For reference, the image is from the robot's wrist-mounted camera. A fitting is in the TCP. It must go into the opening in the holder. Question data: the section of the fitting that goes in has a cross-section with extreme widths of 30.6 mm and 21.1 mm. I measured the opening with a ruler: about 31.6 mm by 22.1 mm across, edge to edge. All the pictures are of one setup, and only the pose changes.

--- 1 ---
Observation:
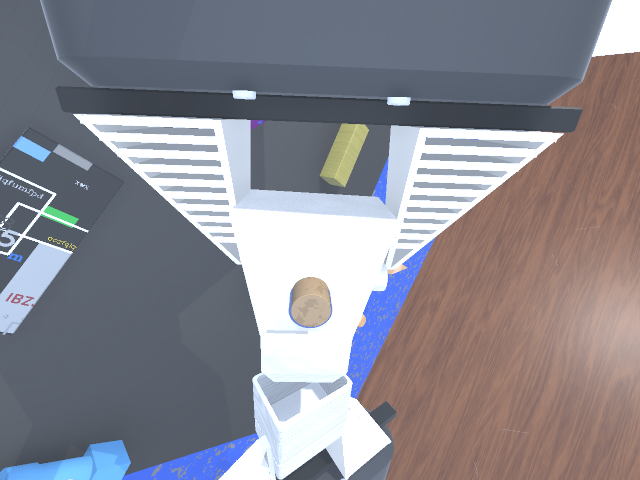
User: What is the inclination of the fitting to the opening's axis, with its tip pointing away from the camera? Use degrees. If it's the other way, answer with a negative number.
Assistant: -1

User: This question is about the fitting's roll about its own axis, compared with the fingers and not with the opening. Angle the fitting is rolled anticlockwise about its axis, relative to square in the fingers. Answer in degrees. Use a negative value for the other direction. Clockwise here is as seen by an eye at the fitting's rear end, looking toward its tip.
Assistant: 3
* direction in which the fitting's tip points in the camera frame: [-0.07, 0.91, 0.41]
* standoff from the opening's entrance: 9 mm

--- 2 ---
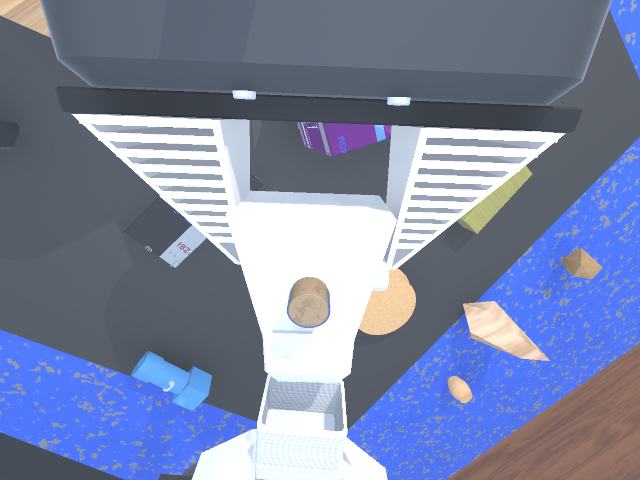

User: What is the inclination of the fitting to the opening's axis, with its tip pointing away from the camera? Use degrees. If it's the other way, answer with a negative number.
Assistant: 1

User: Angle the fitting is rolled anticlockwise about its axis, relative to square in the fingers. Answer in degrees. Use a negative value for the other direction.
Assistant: 0
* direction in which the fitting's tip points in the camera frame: [-0.04, 0.91, 0.41]
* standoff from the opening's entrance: 17 mm

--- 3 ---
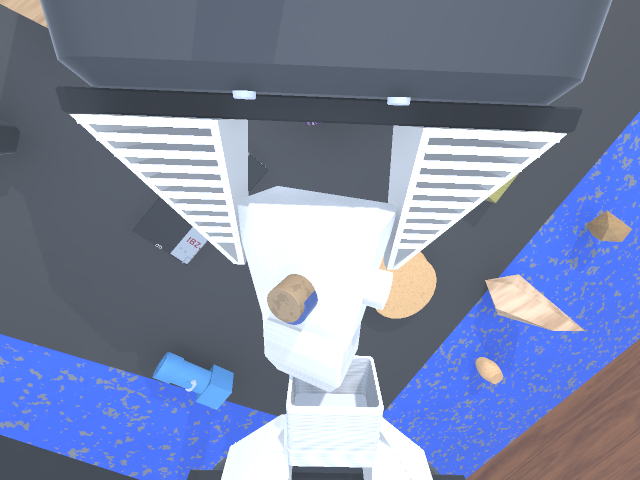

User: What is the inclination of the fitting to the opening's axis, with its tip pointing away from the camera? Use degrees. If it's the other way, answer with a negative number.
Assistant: 0

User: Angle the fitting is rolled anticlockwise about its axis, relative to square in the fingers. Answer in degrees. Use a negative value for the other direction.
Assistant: -25
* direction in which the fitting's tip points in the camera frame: [-0.04, 0.91, 0.41]
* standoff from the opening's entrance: 2 mm

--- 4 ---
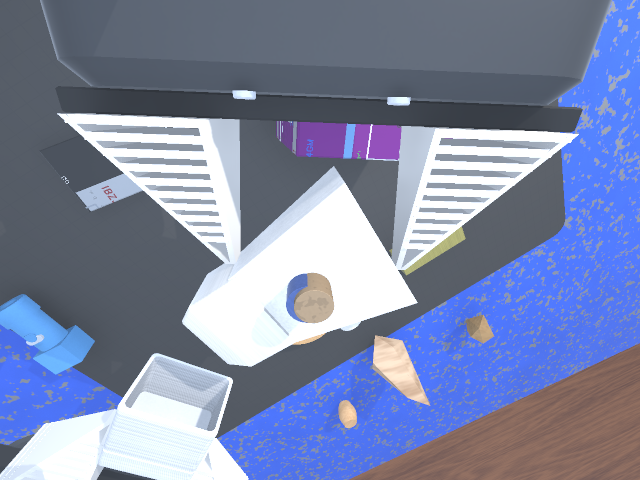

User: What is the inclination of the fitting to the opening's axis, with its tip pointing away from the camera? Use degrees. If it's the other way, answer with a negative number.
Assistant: -2

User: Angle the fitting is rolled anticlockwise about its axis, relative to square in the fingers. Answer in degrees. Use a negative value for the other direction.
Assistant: 7
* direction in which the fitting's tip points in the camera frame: [-0.84, 0.51, 0.17]
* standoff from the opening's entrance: 30 mm

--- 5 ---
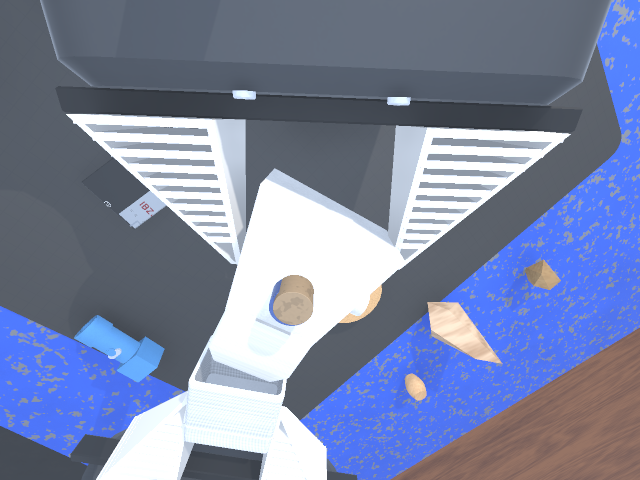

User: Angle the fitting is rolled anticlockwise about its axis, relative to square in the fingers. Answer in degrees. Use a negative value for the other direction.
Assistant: 0
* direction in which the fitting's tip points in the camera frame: [-0.49, 0.80, 0.35]
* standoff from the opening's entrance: 5 mm

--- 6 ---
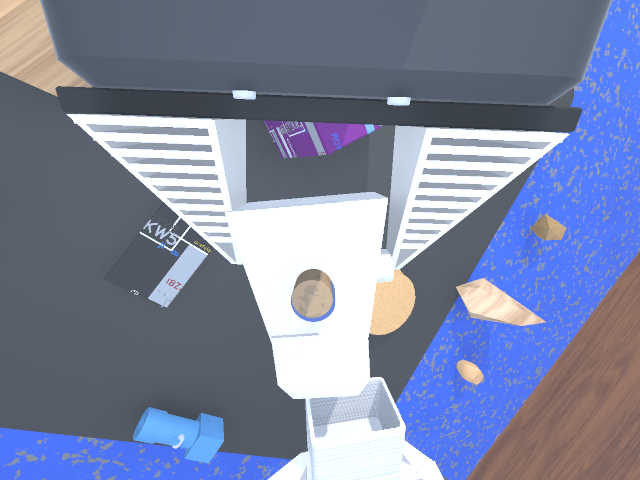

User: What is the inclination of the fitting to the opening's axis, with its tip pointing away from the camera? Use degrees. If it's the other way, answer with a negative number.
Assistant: -6

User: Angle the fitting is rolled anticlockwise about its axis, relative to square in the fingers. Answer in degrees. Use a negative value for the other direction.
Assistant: -2
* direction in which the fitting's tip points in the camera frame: [0.09, 0.97, 0.23]
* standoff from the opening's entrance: 14 mm

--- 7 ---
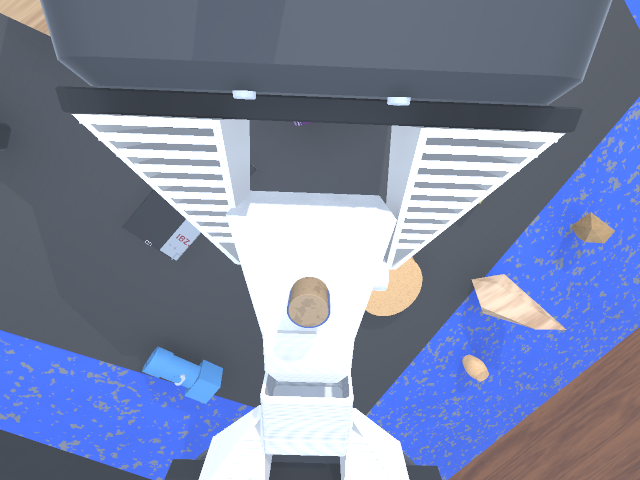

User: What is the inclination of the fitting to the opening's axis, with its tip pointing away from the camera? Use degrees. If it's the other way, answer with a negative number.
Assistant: 0

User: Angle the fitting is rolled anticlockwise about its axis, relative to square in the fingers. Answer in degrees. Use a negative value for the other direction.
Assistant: 0
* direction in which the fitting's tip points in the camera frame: [-0.04, 0.91, 0.41]
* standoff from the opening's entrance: 4 mm
